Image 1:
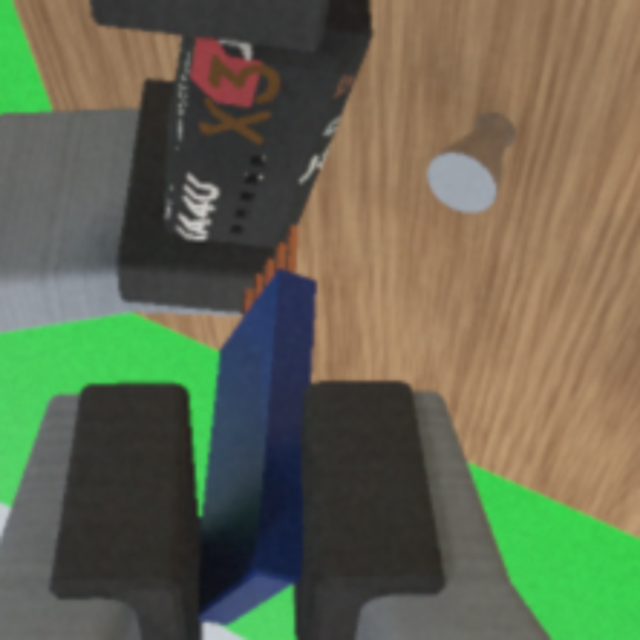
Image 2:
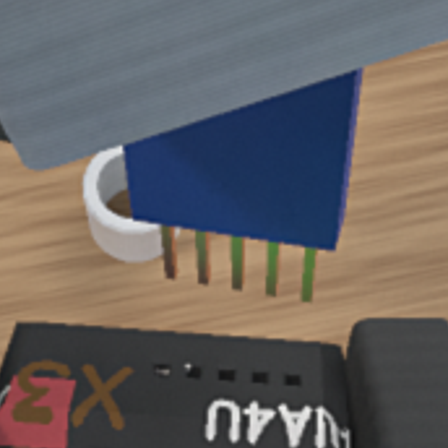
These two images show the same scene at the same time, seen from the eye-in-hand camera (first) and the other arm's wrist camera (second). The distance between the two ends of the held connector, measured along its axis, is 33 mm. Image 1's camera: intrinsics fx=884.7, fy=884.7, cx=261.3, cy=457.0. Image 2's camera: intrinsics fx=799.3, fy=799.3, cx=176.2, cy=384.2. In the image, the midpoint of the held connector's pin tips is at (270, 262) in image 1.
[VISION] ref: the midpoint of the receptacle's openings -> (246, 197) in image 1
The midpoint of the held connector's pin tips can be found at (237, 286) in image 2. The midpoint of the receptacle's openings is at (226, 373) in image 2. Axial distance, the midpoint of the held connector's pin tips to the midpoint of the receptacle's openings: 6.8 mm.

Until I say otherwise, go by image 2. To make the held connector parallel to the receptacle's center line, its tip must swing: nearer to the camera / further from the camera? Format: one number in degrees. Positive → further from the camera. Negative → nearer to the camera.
-6

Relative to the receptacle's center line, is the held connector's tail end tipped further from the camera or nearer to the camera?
Nearer

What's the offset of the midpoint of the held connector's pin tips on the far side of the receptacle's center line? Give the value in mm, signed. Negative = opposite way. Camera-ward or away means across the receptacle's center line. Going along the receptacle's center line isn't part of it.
2

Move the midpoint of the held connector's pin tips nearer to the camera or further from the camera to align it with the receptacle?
Nearer

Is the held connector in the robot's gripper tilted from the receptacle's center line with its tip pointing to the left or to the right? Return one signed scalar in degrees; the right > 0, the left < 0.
4

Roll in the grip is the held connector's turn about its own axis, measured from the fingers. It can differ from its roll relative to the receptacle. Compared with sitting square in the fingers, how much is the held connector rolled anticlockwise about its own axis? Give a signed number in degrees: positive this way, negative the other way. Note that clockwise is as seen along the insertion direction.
-23

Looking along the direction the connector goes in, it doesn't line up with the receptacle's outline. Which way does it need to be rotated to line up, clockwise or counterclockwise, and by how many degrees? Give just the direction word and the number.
counterclockwise 12

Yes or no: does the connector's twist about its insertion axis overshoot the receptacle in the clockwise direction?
Yes
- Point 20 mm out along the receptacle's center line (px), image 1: (248, 383)
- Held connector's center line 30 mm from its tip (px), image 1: (244, 563)
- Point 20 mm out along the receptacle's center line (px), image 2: (243, 135)
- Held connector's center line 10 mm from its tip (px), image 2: (237, 172)
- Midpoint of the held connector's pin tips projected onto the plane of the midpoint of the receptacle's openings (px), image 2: (232, 354)
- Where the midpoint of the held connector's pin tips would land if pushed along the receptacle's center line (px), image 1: (268, 202)

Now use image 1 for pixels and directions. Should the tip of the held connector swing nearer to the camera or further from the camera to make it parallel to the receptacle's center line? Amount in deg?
Nearer, 5°

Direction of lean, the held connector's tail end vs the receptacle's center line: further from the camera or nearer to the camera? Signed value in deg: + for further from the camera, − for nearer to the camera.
-5

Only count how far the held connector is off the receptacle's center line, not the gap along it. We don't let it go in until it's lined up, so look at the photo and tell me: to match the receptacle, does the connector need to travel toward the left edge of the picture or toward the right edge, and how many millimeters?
Toward the left edge, 2 mm

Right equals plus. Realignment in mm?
-2 mm
